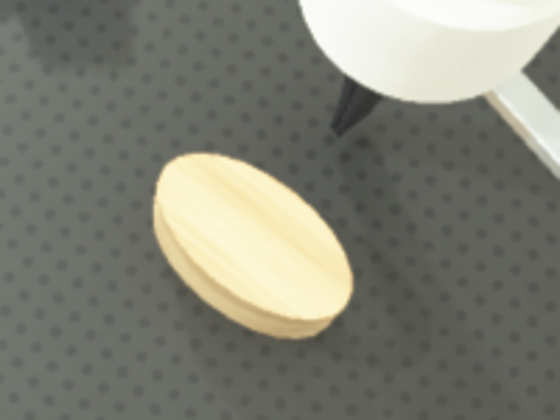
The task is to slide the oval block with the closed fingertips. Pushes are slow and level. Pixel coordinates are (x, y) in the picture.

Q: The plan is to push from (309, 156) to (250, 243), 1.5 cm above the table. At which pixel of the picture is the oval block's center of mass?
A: (247, 247)

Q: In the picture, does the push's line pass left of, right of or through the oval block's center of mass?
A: Through it

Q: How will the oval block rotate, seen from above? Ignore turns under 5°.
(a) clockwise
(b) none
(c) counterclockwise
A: b
